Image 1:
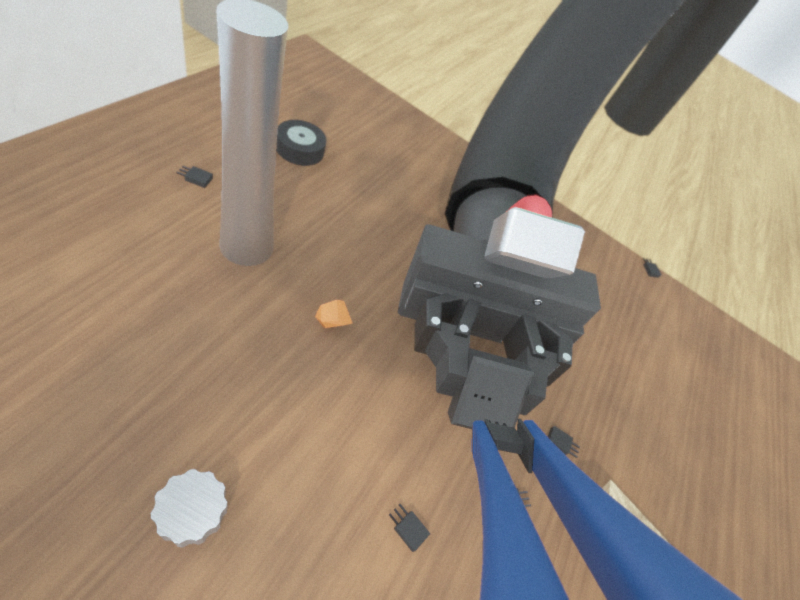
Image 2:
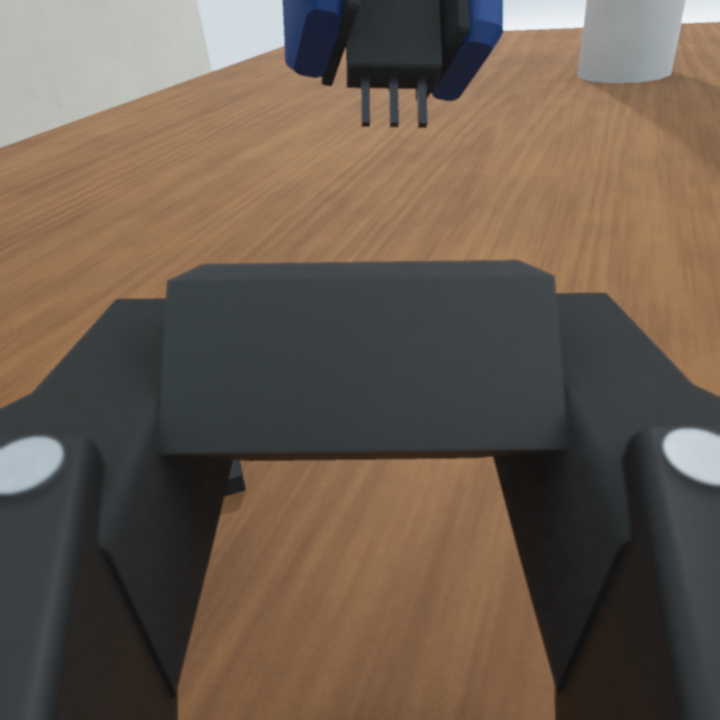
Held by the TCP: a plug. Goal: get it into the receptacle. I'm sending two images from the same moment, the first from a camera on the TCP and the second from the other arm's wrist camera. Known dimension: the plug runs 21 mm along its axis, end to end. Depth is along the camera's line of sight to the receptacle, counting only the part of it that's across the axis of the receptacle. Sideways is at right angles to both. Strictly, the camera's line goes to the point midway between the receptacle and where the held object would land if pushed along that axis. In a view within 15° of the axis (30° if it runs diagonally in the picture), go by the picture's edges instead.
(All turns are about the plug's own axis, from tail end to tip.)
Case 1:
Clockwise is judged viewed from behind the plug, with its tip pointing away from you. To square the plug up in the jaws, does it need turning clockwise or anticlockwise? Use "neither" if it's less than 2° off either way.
Anticlockwise
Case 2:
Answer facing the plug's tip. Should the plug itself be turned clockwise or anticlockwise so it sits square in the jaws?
Clockwise
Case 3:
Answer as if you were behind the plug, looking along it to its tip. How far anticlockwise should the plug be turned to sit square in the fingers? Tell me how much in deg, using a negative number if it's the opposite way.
12.9
